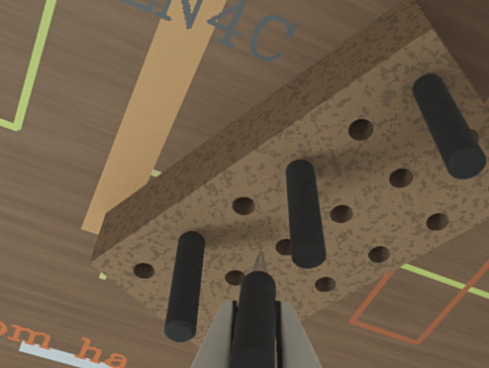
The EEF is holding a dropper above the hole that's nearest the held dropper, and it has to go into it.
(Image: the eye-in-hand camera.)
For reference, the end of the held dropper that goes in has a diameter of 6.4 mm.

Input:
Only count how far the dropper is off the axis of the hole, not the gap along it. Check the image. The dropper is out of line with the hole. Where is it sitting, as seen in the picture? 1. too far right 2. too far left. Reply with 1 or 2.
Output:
1
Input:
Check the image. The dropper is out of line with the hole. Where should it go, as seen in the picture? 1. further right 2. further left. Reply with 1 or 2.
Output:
2
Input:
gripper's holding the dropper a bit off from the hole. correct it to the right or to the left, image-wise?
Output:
to the left
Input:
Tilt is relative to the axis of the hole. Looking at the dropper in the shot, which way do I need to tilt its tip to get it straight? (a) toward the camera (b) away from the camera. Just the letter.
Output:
a
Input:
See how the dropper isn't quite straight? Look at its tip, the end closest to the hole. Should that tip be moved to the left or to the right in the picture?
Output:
Left
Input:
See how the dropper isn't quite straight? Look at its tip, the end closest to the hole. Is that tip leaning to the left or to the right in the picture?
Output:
Right
